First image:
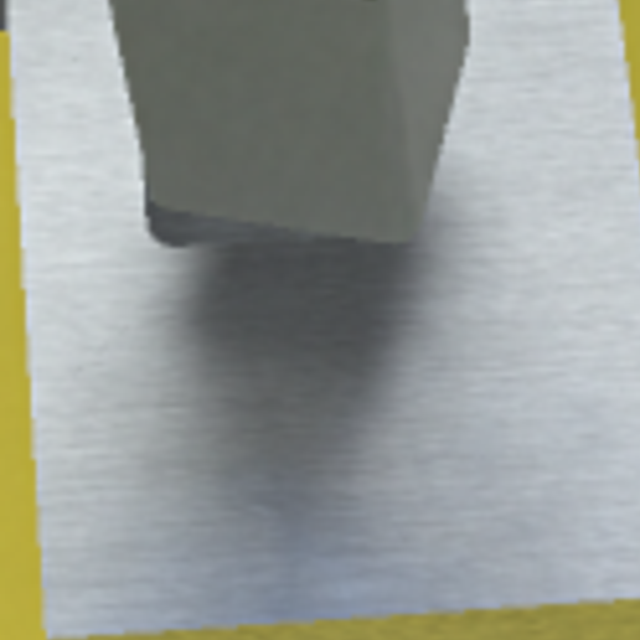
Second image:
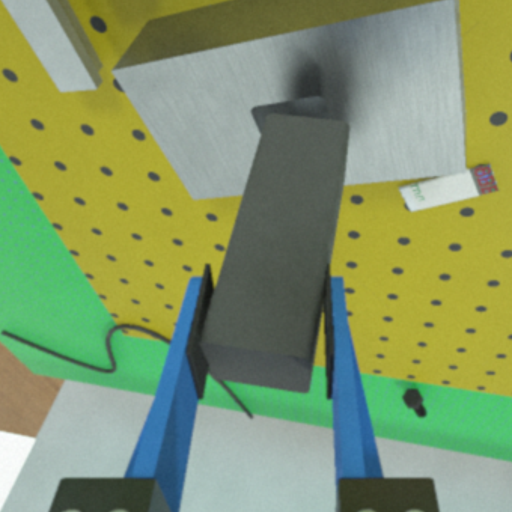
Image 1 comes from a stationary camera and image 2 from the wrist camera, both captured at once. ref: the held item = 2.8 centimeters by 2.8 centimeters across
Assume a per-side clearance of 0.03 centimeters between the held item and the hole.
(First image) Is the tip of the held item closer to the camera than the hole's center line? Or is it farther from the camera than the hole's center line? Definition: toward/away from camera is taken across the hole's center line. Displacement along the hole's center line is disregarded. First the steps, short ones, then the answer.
The first image: tip at (310, 111), hole at (276, 125)
The second image: tip at (307, 148), hole at (297, 134)
Let g be the gap along the axis, d the offset away from the first image's camera, and s the offset to the right in the first image
s ≈ 3.5 mm
In the first image it looks 1.3 mm out along the axis: 0.56 g + 0.83 d - 0.01 s = 1.3
In the second image it looks 5.0 mm across the axis (right is positive): -0.89 d - 0.46 s = 5.0
Solving: g = 13.4 mm, d = -7.4 mm
Final answer: closer
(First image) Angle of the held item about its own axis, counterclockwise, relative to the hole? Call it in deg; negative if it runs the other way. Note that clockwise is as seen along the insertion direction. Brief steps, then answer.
Across its tip, its midline runs from (177, 91) to (445, 132)
Matched to the hole, that would run from (173, 127) to (448, 96)
So it's rolled about 18° clockwise
Final answer: -18
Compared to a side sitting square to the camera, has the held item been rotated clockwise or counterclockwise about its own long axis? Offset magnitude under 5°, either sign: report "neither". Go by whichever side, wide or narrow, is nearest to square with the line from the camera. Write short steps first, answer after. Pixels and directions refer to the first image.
Across its tip, its midline runs from (177, 91) to (445, 132)
Square to the camera, that would run from (174, 133) to (447, 90)
So it's rolled about 21° clockwise
Final answer: clockwise
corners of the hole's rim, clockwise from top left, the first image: (131, 21), (400, 5), (424, 231), (148, 249)
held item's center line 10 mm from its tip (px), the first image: (301, 54)
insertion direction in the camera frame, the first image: [-0.03, 0.46, 0.89]
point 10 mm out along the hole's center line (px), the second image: (291, 151)
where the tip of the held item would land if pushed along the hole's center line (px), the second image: (314, 124)
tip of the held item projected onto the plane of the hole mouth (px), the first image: (310, 185)
